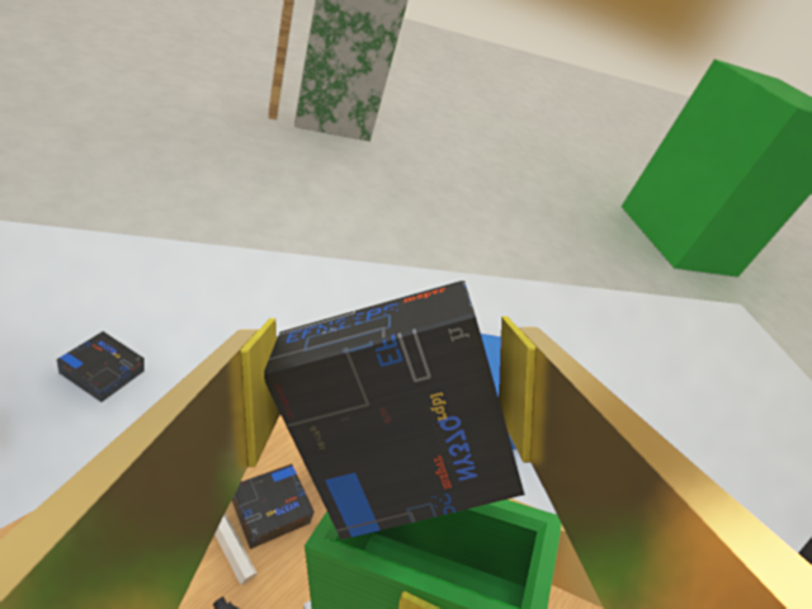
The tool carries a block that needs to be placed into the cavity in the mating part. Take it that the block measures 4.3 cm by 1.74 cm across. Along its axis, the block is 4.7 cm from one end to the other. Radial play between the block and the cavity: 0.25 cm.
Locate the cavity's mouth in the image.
(437, 530)
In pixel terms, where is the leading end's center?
(429, 490)
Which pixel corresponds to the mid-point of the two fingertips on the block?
(389, 365)
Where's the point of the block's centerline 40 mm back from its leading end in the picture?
(378, 352)
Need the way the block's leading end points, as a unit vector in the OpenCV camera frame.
[0.29, 0.87, 0.39]
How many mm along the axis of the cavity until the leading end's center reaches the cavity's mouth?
17 mm
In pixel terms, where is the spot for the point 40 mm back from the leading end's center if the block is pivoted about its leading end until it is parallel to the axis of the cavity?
(435, 350)
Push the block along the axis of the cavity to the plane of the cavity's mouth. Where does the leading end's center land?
(427, 540)
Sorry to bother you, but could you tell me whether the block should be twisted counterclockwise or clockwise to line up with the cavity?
Clockwise
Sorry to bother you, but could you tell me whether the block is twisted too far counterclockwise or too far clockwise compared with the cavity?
Counterclockwise
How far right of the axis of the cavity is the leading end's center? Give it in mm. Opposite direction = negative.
-2
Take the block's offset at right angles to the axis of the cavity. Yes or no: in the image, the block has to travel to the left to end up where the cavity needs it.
No
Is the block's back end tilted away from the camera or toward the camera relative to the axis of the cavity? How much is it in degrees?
away, 1 degree
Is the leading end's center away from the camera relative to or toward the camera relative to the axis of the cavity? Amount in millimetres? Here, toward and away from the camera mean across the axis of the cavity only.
toward, 3 mm
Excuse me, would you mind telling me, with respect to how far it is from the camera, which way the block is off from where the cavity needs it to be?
Too near the camera
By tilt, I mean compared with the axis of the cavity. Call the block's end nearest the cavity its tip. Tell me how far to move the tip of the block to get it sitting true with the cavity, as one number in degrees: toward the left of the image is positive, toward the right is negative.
17°
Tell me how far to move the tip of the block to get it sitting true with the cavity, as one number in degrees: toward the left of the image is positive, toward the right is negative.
17°
